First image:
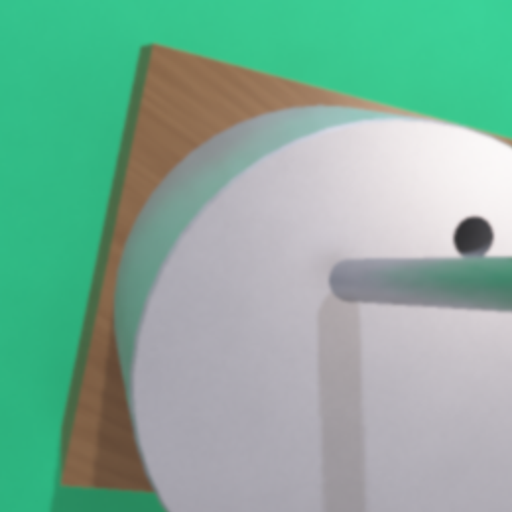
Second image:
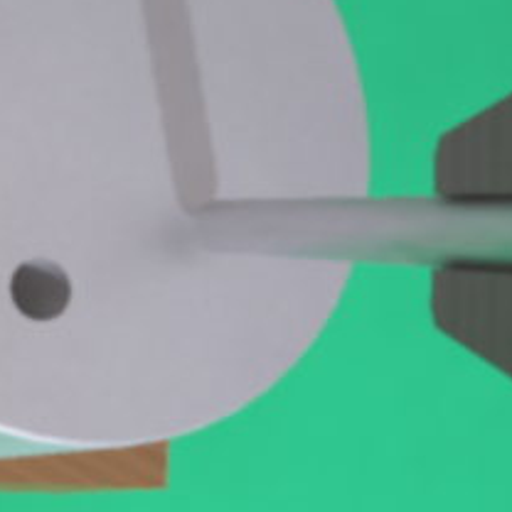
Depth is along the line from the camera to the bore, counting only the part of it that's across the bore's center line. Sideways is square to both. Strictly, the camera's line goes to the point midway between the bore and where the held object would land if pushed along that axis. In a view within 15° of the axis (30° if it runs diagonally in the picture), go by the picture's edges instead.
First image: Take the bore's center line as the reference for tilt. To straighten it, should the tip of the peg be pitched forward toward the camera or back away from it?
The tip should be pitched back away from the camera.
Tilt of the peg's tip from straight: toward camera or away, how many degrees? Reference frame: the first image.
Toward, 4°
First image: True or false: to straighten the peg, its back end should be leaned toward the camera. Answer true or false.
true
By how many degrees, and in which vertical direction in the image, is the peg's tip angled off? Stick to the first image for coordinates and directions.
14° down
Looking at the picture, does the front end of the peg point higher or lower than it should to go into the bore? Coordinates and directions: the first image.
lower
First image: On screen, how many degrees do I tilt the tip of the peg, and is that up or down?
14°, up
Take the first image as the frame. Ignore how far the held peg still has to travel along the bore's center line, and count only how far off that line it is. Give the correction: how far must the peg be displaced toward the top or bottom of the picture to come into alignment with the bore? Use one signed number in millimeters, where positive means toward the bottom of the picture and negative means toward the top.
-15 mm
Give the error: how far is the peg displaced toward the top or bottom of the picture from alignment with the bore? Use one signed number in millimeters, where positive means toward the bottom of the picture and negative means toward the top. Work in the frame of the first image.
+15 mm
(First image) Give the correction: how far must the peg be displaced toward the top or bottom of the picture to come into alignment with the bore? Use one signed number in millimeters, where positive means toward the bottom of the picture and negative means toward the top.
-15 mm
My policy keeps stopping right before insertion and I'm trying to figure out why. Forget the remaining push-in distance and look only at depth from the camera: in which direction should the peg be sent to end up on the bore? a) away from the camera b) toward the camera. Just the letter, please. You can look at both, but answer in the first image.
a
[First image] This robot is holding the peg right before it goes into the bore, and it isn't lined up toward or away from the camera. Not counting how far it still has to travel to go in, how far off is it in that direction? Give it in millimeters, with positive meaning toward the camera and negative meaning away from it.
+16 mm
